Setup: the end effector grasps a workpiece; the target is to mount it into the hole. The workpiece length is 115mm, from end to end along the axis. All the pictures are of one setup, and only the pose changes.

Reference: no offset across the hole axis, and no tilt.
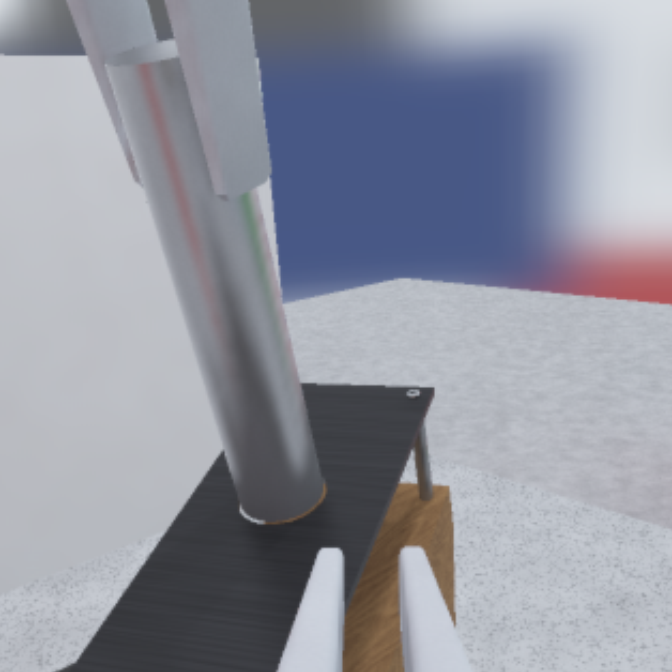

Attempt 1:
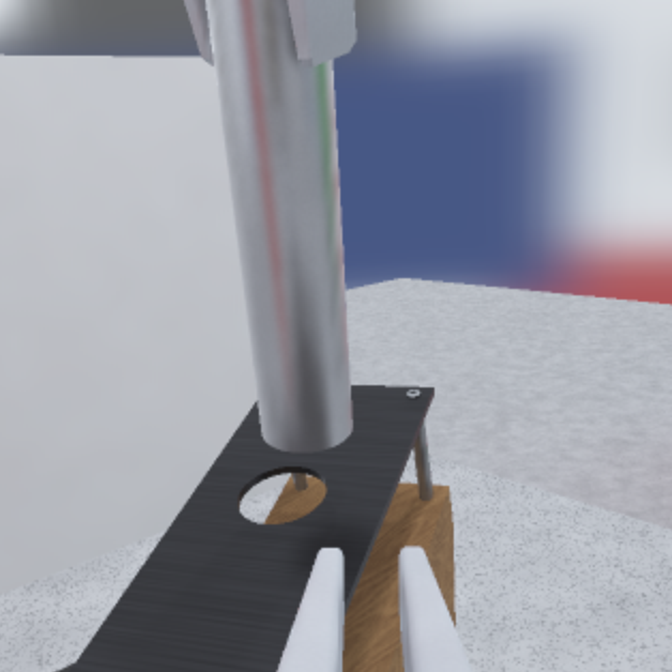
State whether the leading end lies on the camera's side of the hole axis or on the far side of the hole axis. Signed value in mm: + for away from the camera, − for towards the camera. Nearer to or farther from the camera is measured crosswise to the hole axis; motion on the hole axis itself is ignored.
-4.3

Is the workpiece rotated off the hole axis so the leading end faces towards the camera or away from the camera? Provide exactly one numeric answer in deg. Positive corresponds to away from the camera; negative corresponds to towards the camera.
-2

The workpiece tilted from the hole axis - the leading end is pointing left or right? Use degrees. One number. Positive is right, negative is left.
-6

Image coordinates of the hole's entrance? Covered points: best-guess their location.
[281, 494]

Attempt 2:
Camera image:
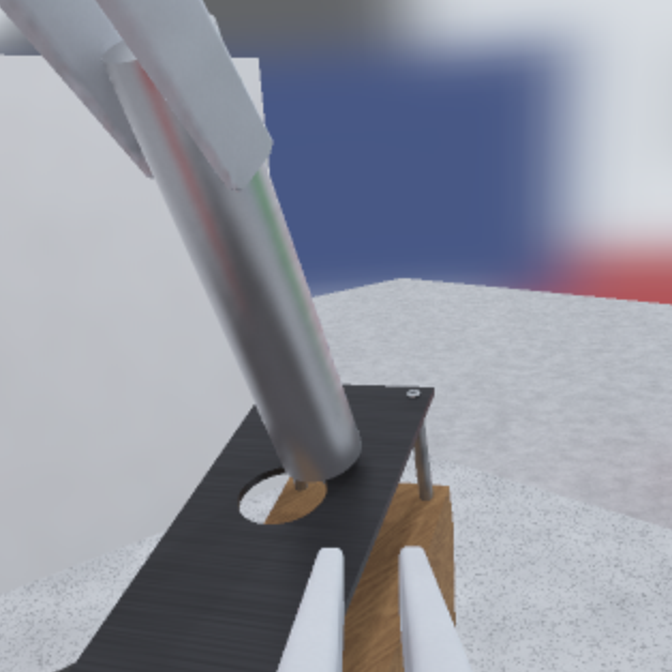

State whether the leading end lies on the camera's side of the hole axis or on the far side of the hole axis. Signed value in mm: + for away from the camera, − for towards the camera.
10.3

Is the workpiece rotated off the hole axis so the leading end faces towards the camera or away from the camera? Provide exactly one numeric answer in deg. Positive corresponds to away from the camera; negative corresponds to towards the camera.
5

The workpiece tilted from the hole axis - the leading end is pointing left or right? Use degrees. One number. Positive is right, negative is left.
7

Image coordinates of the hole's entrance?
[281, 494]

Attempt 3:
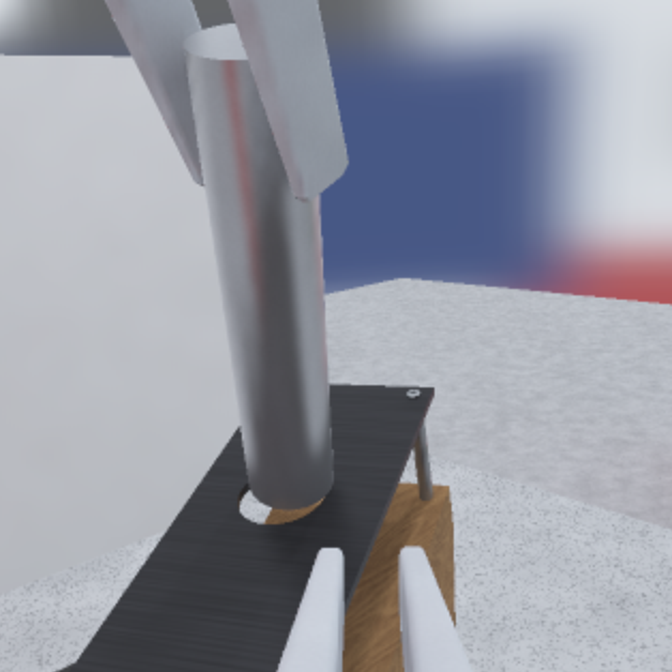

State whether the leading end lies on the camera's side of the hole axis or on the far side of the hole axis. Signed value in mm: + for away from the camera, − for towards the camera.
2.5

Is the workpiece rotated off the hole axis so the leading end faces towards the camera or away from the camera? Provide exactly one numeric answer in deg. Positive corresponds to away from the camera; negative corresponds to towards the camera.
8

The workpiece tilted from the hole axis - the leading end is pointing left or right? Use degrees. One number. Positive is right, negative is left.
-6

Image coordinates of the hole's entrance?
[281, 494]

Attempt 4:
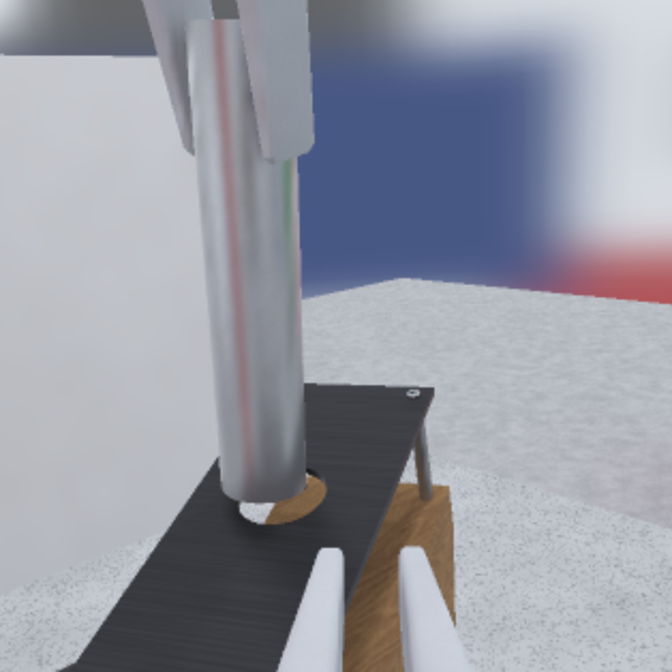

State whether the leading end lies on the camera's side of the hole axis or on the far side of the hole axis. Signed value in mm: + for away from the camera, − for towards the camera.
3.0

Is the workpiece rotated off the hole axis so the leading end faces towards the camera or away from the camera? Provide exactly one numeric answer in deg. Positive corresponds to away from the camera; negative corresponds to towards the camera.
-9

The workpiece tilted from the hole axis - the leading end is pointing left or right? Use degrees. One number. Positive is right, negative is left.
-11

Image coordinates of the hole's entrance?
[281, 494]

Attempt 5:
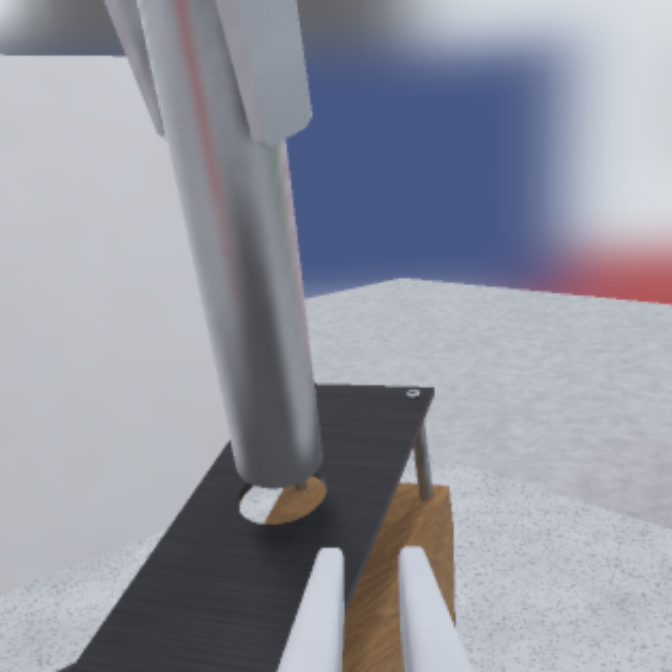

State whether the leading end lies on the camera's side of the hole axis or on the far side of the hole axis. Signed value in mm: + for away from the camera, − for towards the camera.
0.6

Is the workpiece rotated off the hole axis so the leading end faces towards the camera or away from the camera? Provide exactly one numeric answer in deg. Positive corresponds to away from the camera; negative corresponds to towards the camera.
5

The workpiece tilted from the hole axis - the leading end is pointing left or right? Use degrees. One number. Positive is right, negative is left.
-4

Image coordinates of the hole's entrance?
[281, 494]
